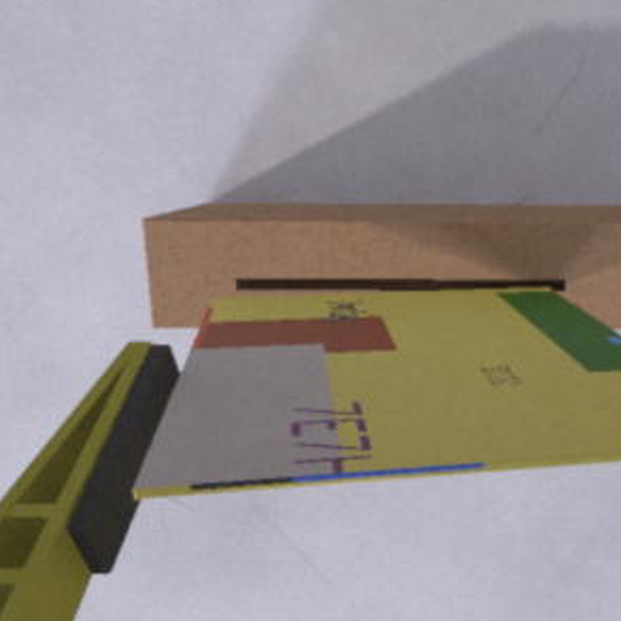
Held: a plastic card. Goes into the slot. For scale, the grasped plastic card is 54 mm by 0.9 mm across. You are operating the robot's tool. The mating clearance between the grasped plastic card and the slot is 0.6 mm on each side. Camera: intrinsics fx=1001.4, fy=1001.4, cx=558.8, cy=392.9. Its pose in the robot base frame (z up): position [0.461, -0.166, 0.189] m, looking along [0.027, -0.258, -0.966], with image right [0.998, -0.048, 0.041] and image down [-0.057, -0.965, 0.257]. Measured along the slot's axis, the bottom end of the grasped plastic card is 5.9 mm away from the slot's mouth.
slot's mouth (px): x=401, y=284
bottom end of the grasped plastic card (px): x=386, y=295
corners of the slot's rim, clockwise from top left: x=237, y=278, x=563, y=279, x=563, y=291, x=238, y=290
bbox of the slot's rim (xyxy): [237, 278, 563, 291]
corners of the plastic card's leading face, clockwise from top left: x=221, y=297, x=540, y=287, x=540, y=292, x=221, y=303
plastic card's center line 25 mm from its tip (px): x=403, y=324
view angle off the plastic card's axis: 11°
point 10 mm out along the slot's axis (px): x=394, y=294
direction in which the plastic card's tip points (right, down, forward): [-0.25, -0.26, 0.93]
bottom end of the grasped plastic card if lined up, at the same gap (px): x=397, y=290
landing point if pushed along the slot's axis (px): x=391, y=289
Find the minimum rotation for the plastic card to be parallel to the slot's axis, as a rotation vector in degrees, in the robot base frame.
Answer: [-1, -12, 0]
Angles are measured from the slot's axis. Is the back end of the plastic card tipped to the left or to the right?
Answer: right
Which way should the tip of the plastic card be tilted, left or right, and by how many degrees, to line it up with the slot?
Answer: Right, 12 degrees
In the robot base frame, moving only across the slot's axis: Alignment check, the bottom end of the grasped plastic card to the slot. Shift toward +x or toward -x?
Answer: +x
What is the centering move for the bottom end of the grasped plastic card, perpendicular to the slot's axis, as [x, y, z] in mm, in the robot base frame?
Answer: [1.8, 0.7, 0.0]
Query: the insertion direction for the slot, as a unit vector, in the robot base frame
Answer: [0.00, 0.00, -1.00]
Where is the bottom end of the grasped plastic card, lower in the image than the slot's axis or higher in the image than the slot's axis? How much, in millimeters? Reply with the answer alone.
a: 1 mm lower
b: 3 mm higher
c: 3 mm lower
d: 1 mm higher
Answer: a
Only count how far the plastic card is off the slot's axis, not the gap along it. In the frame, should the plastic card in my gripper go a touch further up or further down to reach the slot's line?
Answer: up
